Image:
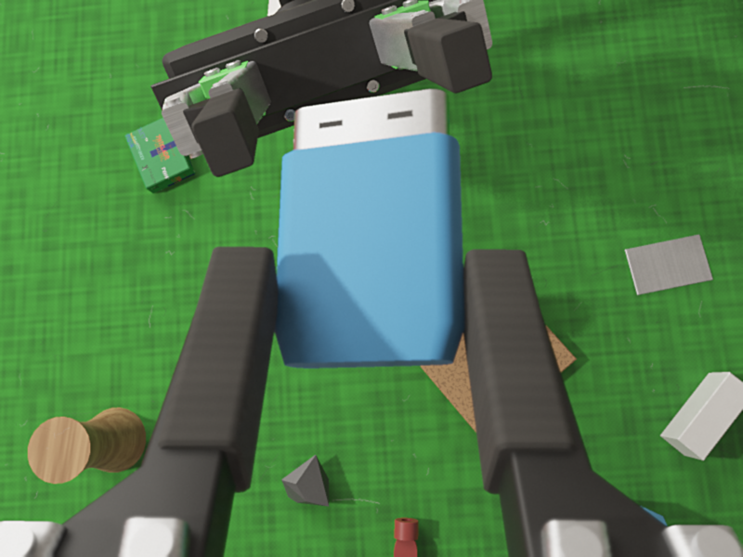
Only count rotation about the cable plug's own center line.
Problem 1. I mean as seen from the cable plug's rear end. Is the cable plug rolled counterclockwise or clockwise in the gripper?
counterclockwise
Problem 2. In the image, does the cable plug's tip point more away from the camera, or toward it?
away
